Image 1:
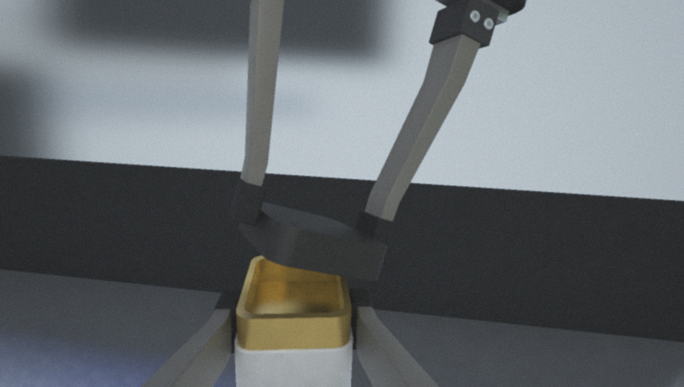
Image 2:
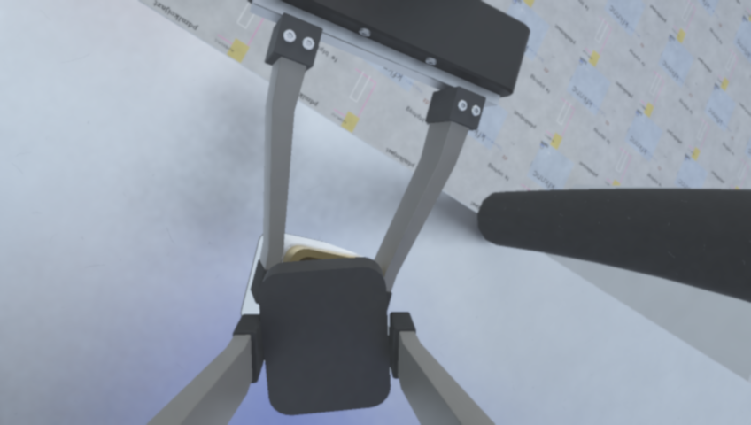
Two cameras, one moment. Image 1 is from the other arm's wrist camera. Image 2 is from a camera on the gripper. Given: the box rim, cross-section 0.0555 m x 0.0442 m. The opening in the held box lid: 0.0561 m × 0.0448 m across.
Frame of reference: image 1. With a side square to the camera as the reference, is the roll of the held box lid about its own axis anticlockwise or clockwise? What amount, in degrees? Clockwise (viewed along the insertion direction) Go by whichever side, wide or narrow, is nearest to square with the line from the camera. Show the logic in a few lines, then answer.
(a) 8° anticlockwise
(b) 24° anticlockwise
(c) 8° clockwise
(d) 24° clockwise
Across its leading end, its midline runs from (249, 241) to (351, 261)
Square to the camera, that would run from (248, 236) to (357, 267)
So it's rolled about 24° anticlockwise
=> b
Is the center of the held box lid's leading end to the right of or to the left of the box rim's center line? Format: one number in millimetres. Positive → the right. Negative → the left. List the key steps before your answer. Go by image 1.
Leading end at (303, 252), box rim at (296, 281)
Gap along the axis ≈ 13.1 mm
Pushed straight on, it lands at (303, 279)
Its miss has a component of 7.1 px to the right
Scale that way ≈ 2.29 px/mm
Offset = 7.1 / 2.29 = 3.1 mm
=> 3.1
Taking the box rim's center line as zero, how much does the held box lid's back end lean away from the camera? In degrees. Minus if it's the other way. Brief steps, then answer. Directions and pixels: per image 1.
Leading end at (303, 252)
10 mm back along its center line: (310, 230)
If it were straight, that would be at (303, 230)
The difference has a component of 1.8 px further from the camera
At about 0.85 px/mm, that's 1.8 / 0.85 = 2.1 mm
Its back end leans asin(2.1 / 10) = 12° that way, so its leading end points nearer to the camera
=> 12
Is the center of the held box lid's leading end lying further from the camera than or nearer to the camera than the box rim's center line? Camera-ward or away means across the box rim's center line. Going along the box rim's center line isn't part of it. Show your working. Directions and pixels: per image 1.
Image 1: leading end at (303, 252), box rim at (296, 281)
Image 2: leading end at (327, 327), box rim at (326, 315)
Let g be the gap along the axis, d the offset away from image 1's camera, and s the offset to the right in image 1
s ≈ 3.1 mm
In image 1 it looks 12.5 mm out along the axis: 0.88 g + 0.47 d = 12.5
In image 2 it looks 3.5 mm across the axis (down is positive): 0.86 d + 0.5 s = 3.5
Solving: g = 13.0 mm, d = 2.3 mm
=> further
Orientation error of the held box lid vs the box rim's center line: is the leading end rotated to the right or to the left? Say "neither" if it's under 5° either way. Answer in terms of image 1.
left
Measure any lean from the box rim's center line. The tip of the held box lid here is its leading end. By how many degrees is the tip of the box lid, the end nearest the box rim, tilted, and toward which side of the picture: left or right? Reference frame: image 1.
16° to the left
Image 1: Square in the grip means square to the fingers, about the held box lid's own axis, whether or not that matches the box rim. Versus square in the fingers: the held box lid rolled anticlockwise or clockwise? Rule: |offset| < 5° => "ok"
ok
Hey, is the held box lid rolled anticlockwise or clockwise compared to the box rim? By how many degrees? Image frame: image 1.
19° anticlockwise
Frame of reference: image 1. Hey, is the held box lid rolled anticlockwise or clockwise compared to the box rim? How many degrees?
19° anticlockwise
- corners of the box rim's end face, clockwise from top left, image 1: (252, 255), (341, 254), (353, 317), (233, 319)
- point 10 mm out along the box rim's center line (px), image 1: (296, 260)
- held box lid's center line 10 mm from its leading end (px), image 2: (327, 338)
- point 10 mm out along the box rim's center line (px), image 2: (333, 321)
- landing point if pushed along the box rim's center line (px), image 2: (319, 319)
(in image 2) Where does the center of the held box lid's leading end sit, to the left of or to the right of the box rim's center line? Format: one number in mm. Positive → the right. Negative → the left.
-3.5
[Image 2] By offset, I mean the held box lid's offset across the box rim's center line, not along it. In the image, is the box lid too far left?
Yes
